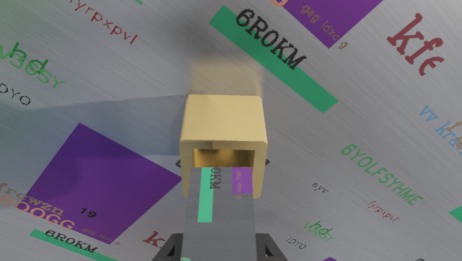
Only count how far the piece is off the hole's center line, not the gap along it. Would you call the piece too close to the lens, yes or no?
Yes
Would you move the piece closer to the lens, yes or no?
No
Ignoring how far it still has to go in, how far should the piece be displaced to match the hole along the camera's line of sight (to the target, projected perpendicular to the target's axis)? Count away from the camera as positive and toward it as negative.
+7 mm
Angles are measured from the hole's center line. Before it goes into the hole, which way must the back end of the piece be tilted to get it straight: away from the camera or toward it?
The back end must be tilted 3° toward the camera.
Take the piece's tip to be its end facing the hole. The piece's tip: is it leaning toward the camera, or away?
toward
